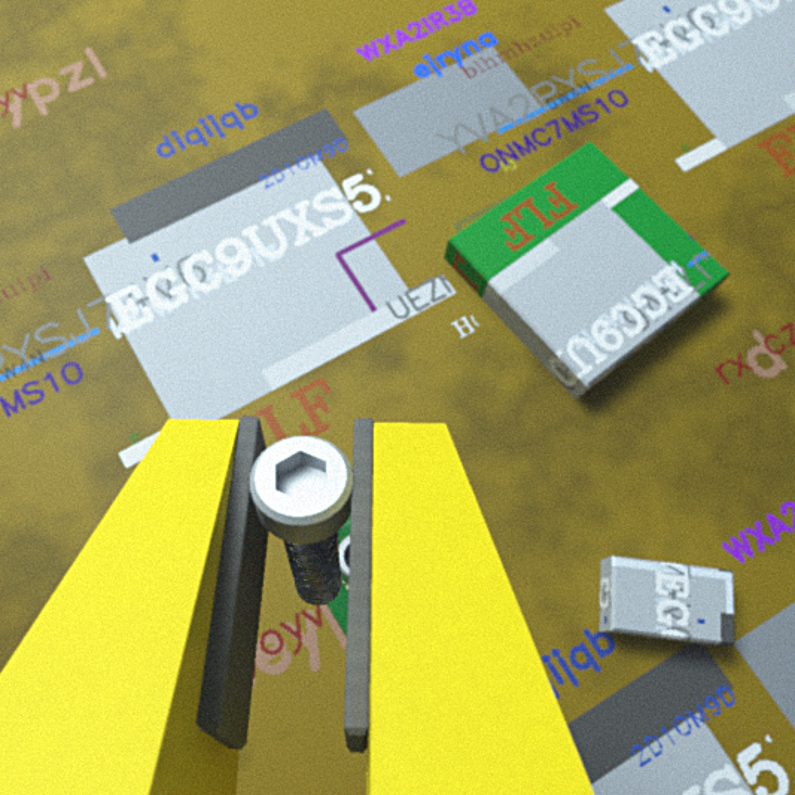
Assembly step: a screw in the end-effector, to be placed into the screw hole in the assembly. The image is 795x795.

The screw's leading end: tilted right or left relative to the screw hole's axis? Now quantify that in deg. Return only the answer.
0.9° right

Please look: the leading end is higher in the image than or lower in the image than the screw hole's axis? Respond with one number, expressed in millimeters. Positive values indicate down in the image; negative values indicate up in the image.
9

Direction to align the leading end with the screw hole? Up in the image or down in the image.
Up

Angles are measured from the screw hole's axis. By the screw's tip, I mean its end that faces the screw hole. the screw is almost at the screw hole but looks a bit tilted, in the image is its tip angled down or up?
its tip is angled down.
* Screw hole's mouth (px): (360, 555)
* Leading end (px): (318, 584)
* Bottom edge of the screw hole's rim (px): (360, 572)
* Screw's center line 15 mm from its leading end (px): (310, 534)
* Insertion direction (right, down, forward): [-0.01, 0.25, 0.97]
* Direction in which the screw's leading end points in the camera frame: [0.01, 0.49, 0.87]

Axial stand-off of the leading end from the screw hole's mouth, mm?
Can't tell exactly when looking along the axis: probably 35 to 48 mm. A side view would help.
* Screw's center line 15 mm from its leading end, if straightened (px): (311, 569)
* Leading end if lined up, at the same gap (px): (365, 512)
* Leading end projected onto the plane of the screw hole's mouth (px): (328, 605)
